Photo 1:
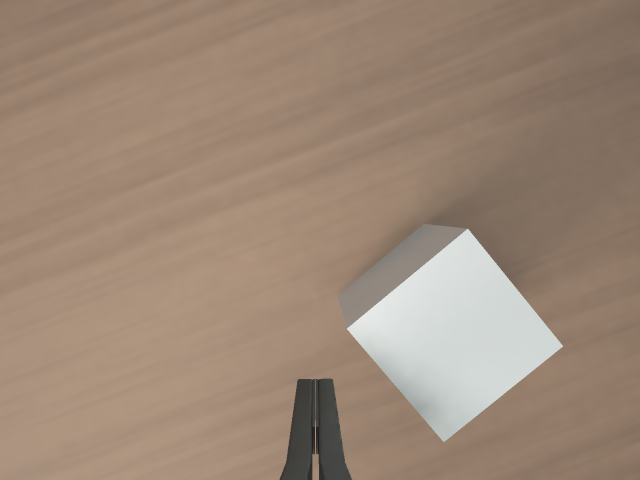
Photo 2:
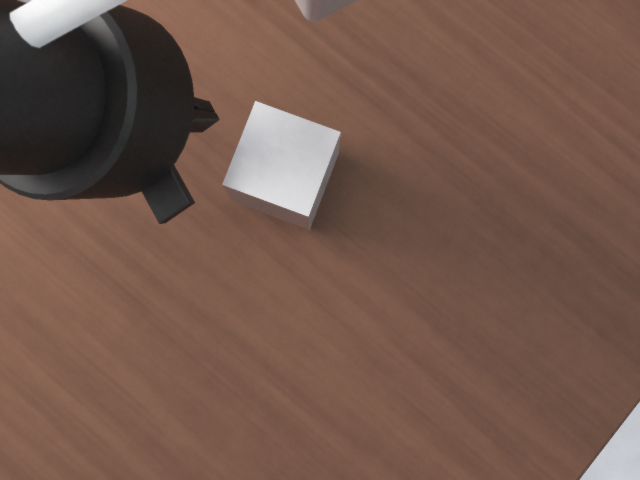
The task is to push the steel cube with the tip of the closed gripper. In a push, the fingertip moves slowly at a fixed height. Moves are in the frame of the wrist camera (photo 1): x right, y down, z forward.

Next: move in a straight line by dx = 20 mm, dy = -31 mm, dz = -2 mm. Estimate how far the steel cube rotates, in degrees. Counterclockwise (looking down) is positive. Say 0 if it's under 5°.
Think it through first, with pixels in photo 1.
The push goes from (315, 392) to (374, 302).
In photo 1, it goes mostly up.
The center of mass is at (432, 316). Projected to the push's height, it's at (441, 324).
The push's line passes left of the center of mass.
Pushing up, left of the center of mass, turns it clockwise.
Answer: -27

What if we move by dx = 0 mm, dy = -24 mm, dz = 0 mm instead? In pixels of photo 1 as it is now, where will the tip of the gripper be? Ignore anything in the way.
(315, 322)
